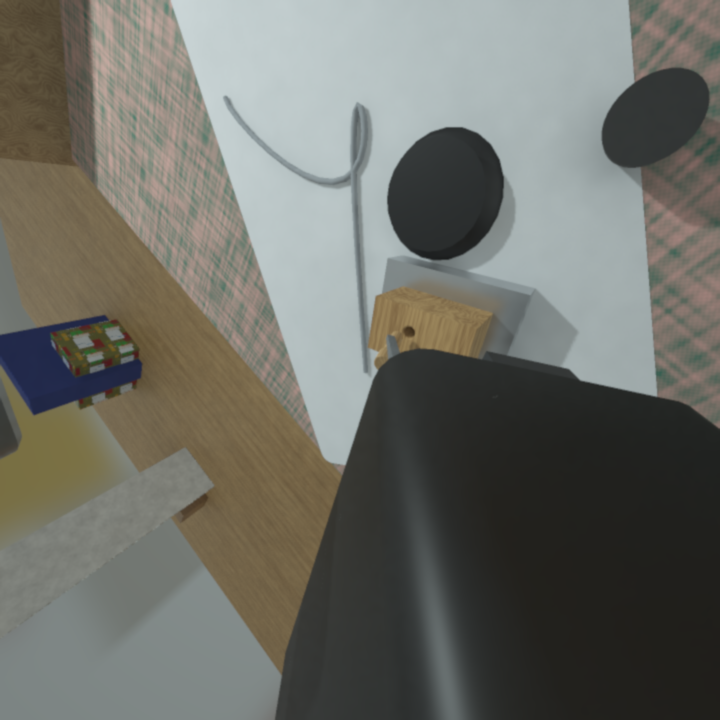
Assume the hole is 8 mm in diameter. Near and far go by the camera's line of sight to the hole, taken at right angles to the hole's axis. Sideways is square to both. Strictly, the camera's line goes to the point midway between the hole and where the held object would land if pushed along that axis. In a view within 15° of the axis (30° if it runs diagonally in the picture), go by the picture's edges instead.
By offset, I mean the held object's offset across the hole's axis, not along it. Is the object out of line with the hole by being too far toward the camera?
No

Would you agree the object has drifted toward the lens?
No

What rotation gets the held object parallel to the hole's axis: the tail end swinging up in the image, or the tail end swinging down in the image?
Up

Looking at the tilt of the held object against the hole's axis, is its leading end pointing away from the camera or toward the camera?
Away

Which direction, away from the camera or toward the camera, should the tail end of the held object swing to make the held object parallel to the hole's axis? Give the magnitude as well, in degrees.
Away, 11°
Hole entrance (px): [408, 332]
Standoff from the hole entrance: 7 mm
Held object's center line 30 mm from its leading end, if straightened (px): [371, 352]
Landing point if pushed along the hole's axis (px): [401, 333]
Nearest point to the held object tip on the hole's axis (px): [404, 335]
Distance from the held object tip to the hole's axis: 5 mm
